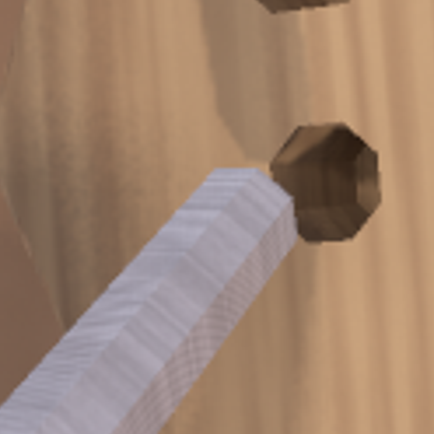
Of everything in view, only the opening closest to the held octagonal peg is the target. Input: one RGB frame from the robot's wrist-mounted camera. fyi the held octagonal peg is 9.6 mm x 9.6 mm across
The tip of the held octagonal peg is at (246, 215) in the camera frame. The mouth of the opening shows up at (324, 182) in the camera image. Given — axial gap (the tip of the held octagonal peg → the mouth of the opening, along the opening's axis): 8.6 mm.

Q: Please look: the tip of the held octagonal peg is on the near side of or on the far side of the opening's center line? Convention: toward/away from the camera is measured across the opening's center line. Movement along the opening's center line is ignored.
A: far side

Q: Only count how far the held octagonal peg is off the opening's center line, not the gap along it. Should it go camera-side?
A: Yes.

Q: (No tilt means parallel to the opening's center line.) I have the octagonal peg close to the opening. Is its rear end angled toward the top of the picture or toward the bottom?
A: Bottom

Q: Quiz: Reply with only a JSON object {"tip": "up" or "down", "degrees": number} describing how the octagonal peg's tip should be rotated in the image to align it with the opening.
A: {"tip": "down", "degrees": 21}

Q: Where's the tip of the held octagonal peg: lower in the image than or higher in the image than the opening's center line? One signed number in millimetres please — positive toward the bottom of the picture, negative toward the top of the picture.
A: 2.4

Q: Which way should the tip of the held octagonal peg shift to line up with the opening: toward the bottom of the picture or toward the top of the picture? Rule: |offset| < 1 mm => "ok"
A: up

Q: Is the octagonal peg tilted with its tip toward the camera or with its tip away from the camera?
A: It's tilted 5° with its tip away from the camera.

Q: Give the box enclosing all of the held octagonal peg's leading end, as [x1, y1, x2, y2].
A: [200, 171, 292, 258]

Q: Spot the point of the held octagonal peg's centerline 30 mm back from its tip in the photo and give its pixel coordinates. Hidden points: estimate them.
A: (117, 374)

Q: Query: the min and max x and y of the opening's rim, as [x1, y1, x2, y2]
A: [270, 122, 380, 242]

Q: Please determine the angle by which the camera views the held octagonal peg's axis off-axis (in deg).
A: 31 degrees

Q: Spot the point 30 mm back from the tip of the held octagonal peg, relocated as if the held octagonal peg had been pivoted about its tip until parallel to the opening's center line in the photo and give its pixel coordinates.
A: (64, 231)
